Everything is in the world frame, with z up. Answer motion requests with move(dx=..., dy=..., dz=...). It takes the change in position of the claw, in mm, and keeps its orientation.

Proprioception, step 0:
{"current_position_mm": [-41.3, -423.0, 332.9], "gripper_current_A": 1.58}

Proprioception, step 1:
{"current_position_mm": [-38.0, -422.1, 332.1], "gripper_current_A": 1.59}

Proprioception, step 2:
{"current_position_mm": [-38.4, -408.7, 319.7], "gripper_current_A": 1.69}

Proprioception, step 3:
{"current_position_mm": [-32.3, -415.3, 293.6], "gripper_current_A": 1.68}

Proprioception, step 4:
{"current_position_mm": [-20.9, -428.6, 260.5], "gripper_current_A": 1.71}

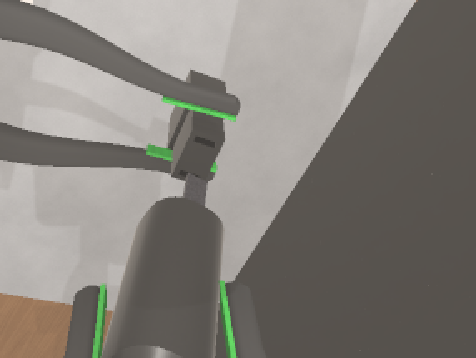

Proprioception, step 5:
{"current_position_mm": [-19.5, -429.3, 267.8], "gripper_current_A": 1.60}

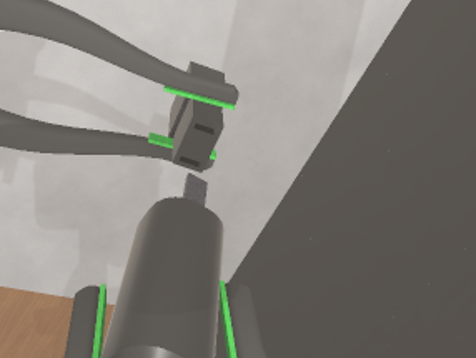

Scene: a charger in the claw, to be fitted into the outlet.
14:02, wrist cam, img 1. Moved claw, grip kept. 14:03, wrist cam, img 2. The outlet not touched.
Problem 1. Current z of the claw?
267.8
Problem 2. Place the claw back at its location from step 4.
move(dx=-1.4, dy=0.7, dz=-7.3)
